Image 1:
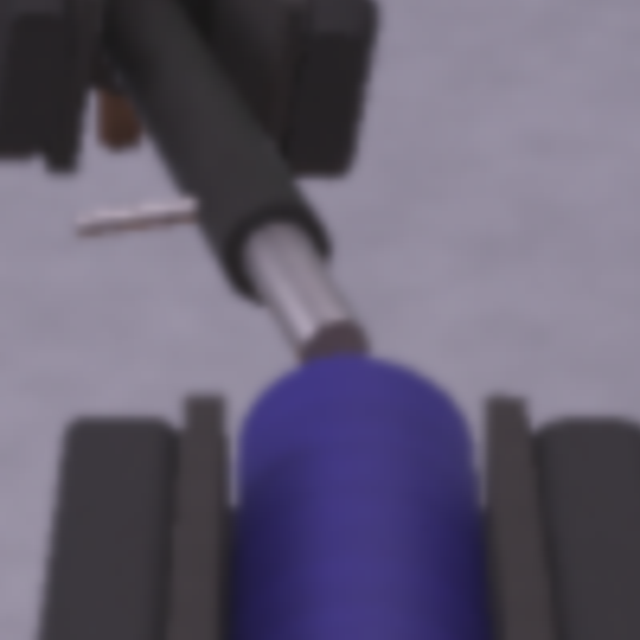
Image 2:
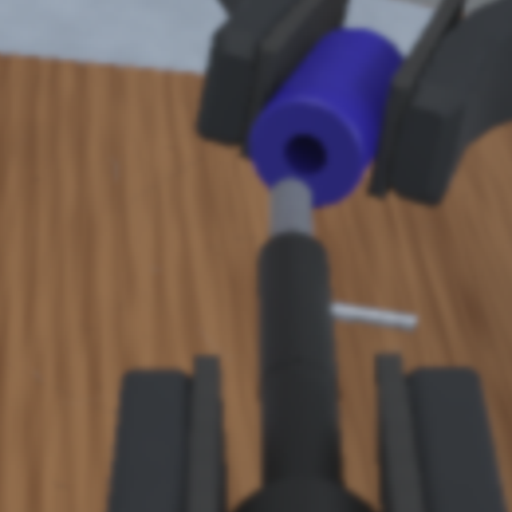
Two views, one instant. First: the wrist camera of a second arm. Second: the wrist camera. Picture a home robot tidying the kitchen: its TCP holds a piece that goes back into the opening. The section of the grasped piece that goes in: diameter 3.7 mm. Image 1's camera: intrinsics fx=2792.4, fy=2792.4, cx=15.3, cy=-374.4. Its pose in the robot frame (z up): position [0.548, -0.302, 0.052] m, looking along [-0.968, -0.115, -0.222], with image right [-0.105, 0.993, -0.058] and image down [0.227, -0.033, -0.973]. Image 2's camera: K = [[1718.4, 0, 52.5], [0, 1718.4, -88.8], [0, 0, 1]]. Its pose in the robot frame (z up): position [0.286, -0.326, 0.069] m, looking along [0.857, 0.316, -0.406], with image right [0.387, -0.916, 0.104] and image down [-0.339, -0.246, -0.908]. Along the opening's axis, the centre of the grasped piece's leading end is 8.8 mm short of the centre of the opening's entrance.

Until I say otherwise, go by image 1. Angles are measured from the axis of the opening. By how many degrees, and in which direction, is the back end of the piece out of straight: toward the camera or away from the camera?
5°, away from the camera
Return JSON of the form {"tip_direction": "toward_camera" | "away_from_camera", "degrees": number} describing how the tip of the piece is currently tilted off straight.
{"tip_direction": "toward_camera", "degrees": 5}
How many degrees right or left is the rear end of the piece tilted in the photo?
17° left.
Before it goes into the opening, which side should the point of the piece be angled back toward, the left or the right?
It should be angled back toward the left.
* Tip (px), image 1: [335, 352]
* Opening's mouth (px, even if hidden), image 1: [355, 451]
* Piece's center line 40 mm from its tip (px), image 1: [150, 45]
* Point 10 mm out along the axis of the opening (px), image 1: [352, 327]
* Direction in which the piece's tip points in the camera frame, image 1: [0.19, 0.24, -0.95]
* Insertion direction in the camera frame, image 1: [-0.10, 0.35, -0.93]
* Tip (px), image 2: [290, 196]
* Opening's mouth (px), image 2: [305, 154]
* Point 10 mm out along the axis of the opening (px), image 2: [279, 193]
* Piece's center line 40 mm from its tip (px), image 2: [303, 496]
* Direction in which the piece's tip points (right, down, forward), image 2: [0.11, -0.36, 0.93]
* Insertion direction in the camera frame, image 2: [0.37, -0.22, 0.90]
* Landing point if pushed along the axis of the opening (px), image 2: [312, 162]
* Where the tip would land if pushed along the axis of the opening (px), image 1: [337, 462]
